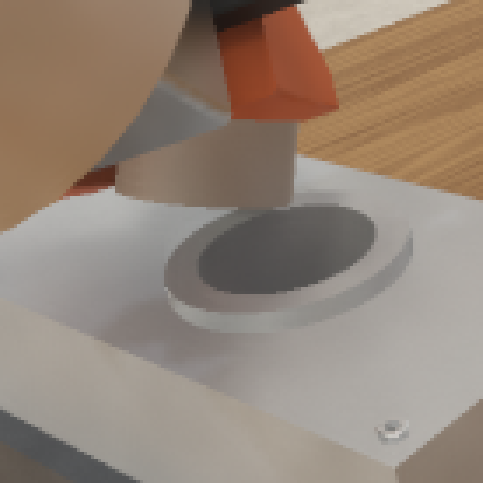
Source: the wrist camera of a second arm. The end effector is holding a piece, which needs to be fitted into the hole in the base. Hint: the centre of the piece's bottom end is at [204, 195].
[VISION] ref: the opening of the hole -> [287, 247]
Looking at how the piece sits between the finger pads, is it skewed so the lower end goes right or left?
left
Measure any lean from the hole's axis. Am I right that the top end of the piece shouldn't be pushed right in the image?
Yes
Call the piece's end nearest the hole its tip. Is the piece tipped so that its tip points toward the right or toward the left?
Its tip points toward the left.
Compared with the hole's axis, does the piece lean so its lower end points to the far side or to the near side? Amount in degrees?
17° to the near side
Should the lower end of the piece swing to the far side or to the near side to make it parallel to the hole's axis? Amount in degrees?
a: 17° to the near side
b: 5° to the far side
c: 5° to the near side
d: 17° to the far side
d
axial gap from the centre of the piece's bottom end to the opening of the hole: 8.2 mm
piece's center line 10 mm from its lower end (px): [209, 138]
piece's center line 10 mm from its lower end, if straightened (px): [191, 143]
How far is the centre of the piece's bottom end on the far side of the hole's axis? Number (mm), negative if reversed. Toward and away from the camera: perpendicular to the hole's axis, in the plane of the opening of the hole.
10.7
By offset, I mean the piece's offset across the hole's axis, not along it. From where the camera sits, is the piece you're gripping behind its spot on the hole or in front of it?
Behind
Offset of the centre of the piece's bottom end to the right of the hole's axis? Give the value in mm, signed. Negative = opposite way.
-11.6
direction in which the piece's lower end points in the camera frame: [-0.08, 1.00, 0.03]
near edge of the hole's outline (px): [299, 288]
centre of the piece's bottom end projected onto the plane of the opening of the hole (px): [215, 237]
